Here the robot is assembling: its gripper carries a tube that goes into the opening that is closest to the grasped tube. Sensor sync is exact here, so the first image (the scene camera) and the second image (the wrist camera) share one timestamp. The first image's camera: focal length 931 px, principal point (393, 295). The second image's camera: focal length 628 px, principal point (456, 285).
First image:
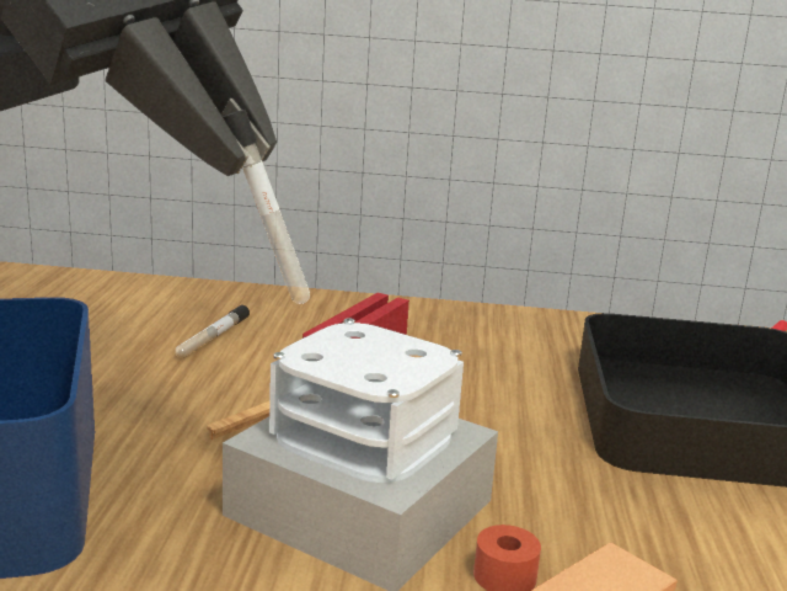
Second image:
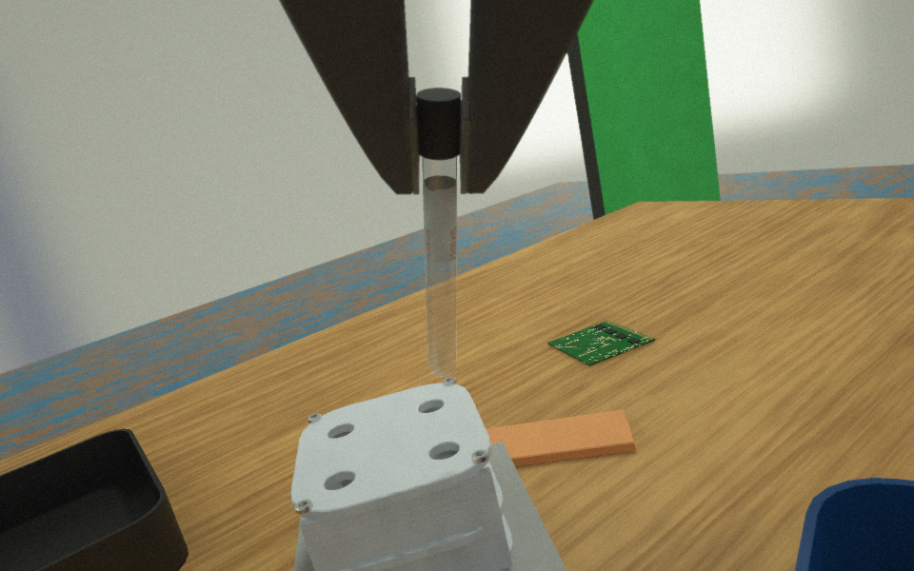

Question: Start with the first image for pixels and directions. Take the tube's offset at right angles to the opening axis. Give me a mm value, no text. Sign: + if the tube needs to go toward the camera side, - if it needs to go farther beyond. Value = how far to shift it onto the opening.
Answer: -3.1
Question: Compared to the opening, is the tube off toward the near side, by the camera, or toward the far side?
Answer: Toward the near side, 3.1 mm.
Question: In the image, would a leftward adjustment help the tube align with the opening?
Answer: No
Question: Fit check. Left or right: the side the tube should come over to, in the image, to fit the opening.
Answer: Right
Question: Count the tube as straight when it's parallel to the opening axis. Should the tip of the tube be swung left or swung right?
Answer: It should be swung left.
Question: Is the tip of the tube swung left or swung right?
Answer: It's swung right.
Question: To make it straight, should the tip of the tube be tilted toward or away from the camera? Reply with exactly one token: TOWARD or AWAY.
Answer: AWAY
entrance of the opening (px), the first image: (312, 356)
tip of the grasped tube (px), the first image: (303, 302)
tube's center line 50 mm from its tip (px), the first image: (264, 197)
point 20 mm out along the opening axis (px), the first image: (313, 315)
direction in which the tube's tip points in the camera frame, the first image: [0.31, 0.91, 0.27]
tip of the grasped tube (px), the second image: (442, 372)
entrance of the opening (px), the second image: (443, 450)
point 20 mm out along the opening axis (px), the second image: (430, 395)
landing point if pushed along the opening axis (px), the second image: (460, 448)
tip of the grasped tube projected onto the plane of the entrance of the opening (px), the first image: (301, 359)
